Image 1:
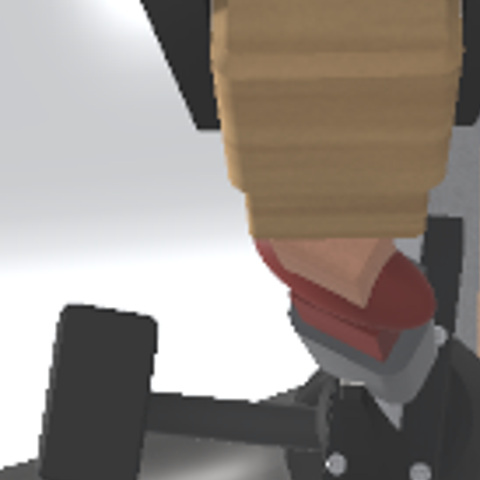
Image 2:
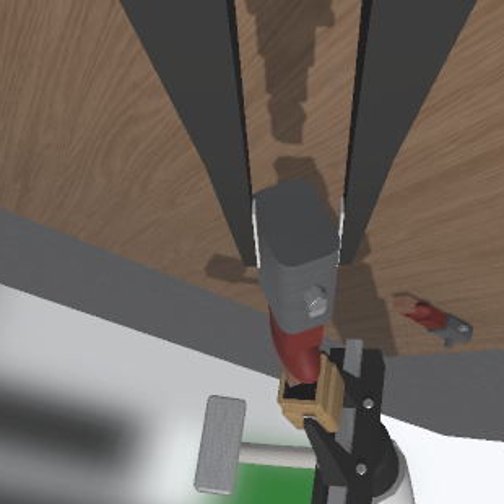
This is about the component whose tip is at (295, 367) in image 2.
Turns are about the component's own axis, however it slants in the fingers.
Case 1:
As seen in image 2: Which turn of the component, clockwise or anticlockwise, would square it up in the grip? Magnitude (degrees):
clockwise, 21.4°
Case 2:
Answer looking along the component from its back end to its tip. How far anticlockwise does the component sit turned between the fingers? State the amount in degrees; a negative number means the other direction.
21.4
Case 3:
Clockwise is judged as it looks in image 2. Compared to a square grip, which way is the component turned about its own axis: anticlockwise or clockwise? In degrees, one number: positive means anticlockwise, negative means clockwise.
21.4
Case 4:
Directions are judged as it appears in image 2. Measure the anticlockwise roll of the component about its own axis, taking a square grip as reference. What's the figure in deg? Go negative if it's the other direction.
21.4
